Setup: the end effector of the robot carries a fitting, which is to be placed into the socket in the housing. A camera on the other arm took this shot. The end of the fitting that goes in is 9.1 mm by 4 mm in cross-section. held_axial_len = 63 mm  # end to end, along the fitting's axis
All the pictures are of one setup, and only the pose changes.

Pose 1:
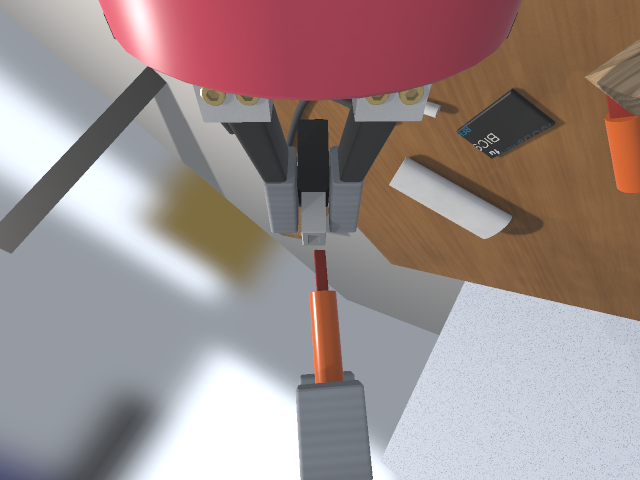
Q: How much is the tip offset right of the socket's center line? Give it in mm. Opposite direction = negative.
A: 2.0

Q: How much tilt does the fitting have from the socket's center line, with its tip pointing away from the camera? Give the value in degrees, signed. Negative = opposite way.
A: -5.8

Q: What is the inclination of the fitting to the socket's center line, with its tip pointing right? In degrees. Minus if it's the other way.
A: -3.6

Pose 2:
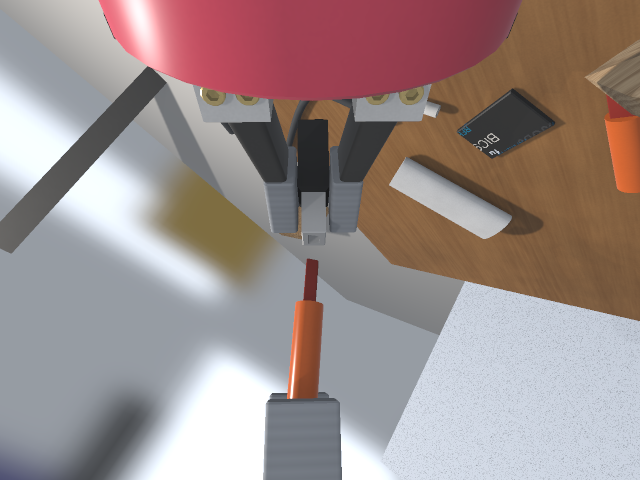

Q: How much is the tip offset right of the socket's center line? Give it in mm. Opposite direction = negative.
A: -0.5

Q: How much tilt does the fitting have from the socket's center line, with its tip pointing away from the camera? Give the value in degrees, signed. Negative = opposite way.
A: -0.1

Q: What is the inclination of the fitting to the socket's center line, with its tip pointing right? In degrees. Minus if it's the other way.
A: 4.5

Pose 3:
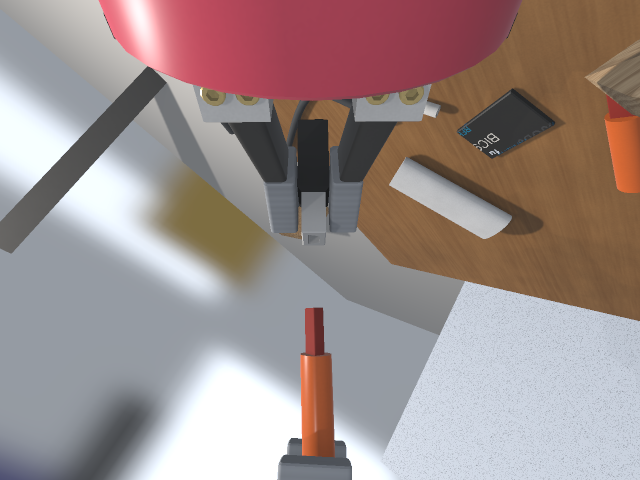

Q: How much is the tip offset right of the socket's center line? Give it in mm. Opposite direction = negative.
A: 0.0

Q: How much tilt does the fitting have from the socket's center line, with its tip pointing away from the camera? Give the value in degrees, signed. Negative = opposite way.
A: -8.0

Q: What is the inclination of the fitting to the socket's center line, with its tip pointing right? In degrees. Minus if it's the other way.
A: -1.1

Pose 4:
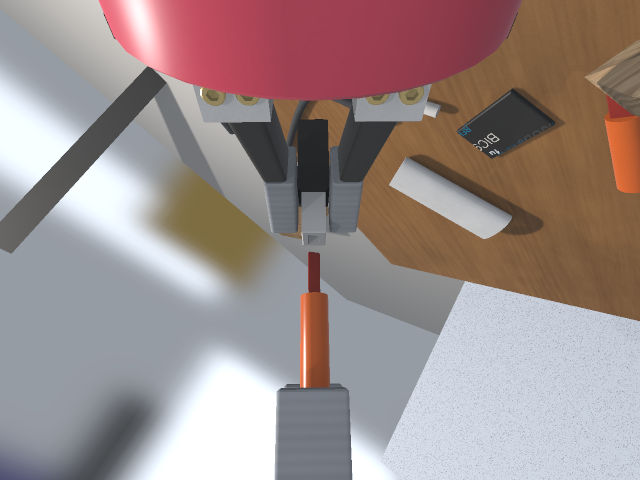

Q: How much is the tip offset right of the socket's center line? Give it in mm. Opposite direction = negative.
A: 0.0

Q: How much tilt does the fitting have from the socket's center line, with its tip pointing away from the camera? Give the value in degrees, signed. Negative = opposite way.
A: 0.0

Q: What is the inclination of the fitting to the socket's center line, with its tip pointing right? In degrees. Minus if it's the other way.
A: 0.0

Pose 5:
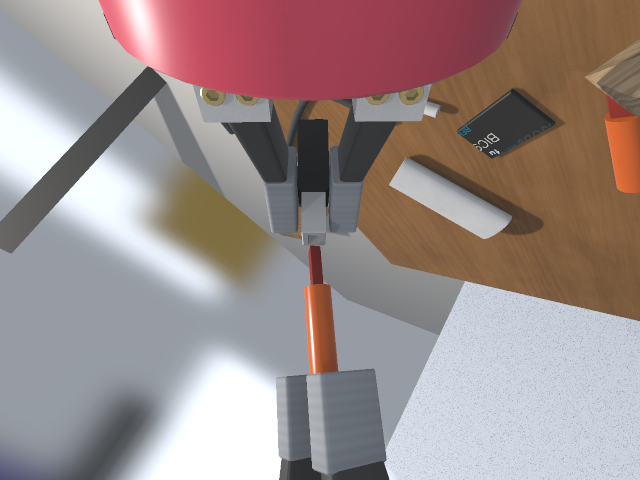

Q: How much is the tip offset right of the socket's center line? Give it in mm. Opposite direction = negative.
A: 0.1

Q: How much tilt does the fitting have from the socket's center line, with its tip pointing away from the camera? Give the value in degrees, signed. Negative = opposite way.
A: -0.9

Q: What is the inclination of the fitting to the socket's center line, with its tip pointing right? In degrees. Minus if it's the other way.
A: -3.7

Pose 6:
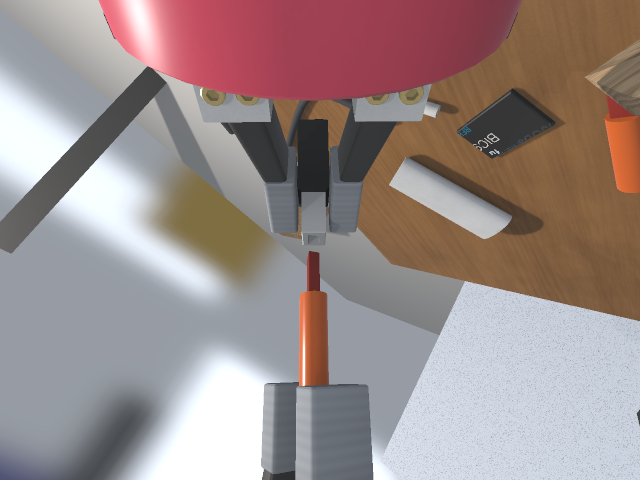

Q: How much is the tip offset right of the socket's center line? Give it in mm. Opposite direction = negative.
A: -0.3

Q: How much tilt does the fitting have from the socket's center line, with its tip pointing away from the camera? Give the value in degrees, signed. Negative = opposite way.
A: 1.1

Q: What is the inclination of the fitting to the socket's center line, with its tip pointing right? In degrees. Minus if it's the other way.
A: 0.1

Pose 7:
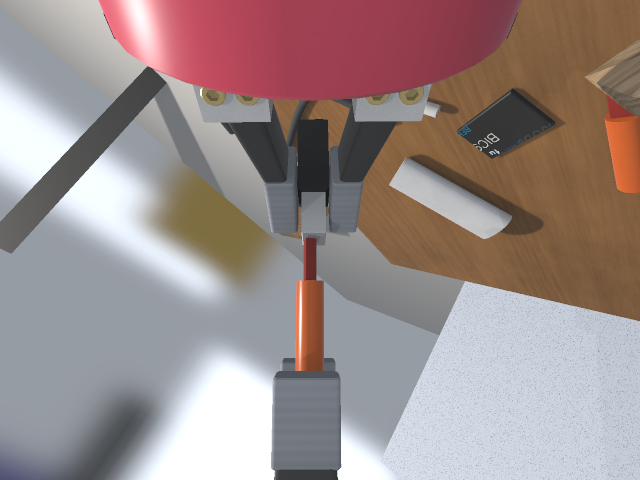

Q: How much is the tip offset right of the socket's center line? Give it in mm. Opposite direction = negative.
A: -1.3

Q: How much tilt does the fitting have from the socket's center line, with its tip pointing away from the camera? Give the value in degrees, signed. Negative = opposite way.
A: -10.8

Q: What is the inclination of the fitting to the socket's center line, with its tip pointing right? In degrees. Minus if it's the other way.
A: 0.6

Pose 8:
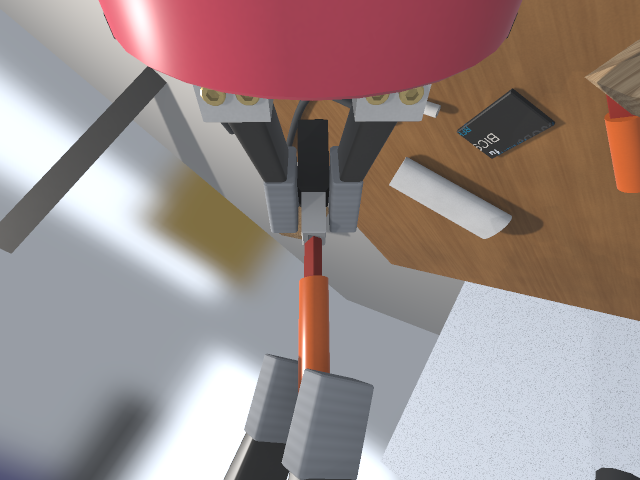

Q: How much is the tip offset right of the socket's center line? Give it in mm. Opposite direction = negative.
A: -0.1

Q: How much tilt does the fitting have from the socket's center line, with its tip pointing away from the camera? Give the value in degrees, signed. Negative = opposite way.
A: -0.4

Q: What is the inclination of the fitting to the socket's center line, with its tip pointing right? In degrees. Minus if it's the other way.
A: 0.4
